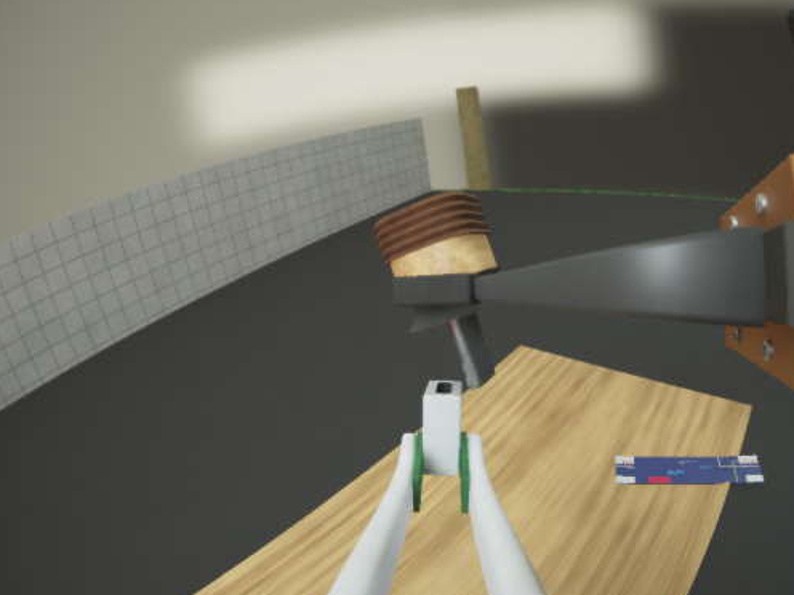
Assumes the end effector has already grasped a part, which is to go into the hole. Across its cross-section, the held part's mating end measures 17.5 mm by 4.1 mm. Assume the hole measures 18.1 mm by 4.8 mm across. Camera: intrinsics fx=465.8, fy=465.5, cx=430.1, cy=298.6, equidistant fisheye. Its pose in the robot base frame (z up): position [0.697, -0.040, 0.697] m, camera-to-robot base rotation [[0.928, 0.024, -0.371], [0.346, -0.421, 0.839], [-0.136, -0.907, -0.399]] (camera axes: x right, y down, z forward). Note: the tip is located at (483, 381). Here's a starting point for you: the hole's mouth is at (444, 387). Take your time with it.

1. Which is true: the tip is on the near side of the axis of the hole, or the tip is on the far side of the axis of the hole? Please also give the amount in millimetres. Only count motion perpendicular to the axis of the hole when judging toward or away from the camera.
Unclear from this view: probably between 8.0 mm to the near side and 2.0 mm to the far side. A closer look or another angle would help.
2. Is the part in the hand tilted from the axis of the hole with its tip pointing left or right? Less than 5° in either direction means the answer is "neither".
right
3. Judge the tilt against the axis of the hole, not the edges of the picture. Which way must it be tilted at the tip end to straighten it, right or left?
left
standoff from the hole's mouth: 2.3 mm
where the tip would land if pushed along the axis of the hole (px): (482, 388)
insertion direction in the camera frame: [-0.02, 1.00, 0.01]
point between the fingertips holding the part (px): (432, 291)
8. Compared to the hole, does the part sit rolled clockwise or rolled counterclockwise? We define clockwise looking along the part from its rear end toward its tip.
clockwise
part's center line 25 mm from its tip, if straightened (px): (485, 298)
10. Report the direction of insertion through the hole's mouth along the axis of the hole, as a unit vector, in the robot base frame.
[0.00, -0.42, -0.91]
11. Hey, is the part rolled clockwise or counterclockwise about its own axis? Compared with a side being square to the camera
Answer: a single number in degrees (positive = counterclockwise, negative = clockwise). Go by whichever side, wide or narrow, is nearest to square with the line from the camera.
-22
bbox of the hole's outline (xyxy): [435, 382, 452, 393]
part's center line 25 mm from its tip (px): (457, 302)
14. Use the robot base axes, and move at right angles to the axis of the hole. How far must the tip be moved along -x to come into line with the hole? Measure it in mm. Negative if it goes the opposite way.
11.2
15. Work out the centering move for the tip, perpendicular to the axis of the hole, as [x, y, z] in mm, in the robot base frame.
[-11.2, -3.0, 1.4]
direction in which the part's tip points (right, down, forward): [0.32, 0.95, -0.02]
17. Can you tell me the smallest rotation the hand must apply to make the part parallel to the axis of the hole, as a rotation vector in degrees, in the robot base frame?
[-6, 17, -8]
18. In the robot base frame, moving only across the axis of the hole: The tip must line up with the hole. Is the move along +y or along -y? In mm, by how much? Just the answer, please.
3.0 mm -y
